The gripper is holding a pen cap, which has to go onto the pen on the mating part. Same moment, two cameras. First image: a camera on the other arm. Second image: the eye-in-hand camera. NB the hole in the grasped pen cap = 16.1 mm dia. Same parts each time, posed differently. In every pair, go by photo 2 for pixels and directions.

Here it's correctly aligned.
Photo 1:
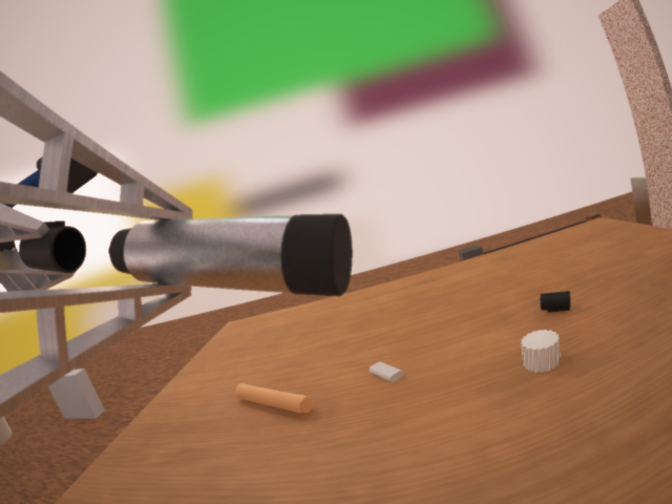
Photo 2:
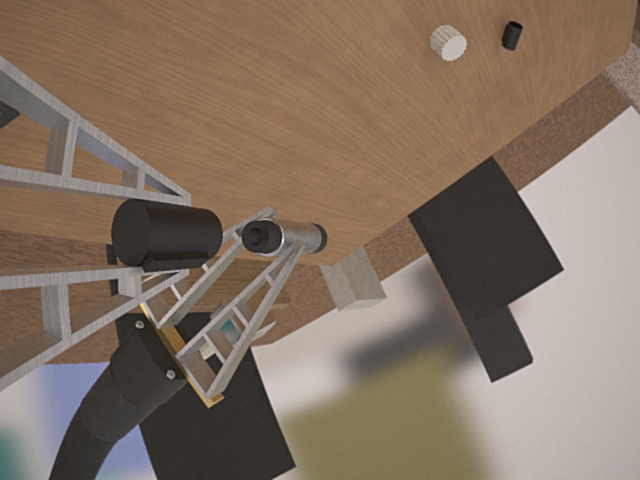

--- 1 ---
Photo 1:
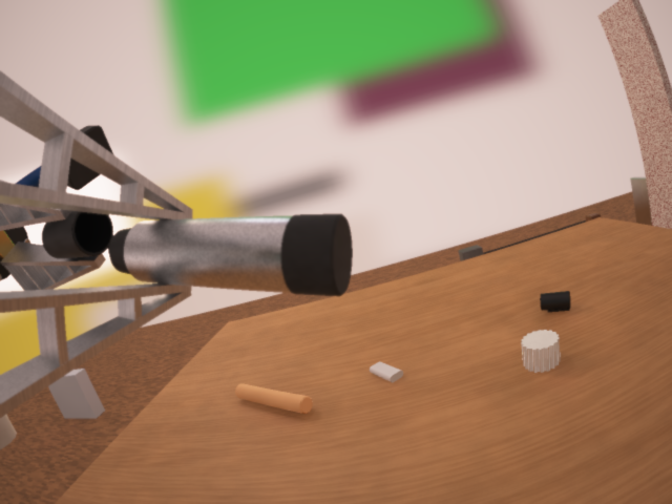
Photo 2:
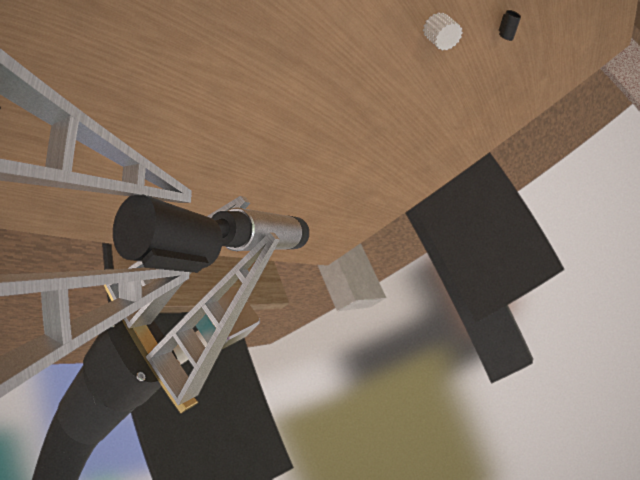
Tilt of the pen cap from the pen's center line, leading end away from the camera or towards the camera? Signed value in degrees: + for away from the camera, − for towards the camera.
2.6
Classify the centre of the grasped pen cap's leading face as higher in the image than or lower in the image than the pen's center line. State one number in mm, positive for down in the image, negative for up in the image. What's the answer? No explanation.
5.4
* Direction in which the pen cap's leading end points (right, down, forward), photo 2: [0.29, 0.15, 0.94]

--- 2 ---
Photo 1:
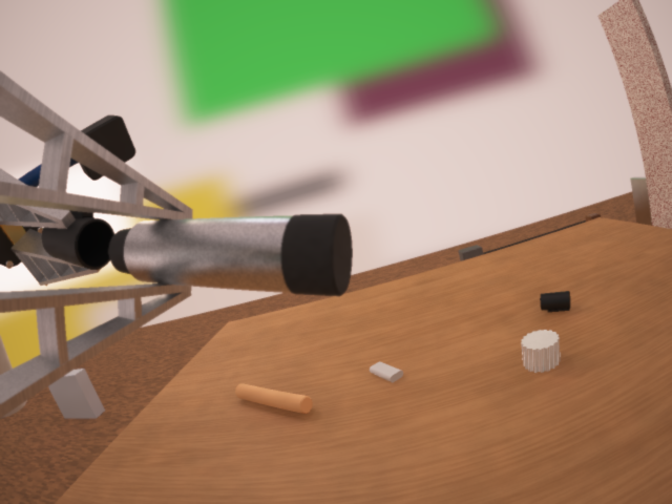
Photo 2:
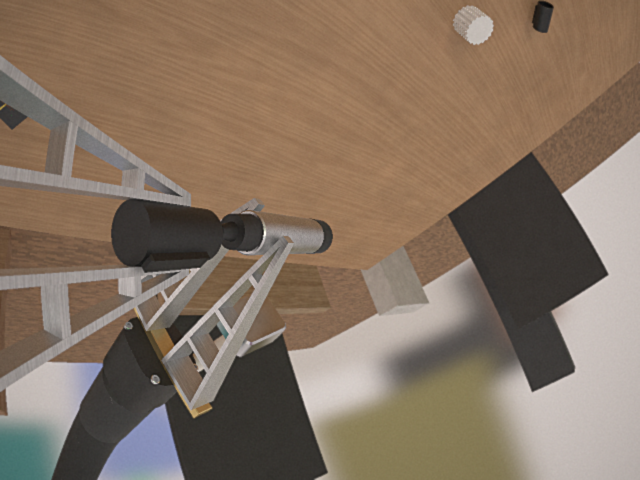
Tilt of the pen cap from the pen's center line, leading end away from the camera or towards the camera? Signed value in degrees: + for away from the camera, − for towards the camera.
7.6
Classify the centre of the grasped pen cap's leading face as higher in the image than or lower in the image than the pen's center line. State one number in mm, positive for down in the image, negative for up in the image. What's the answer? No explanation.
1.8
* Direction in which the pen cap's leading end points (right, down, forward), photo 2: [0.34, 0.02, 0.94]
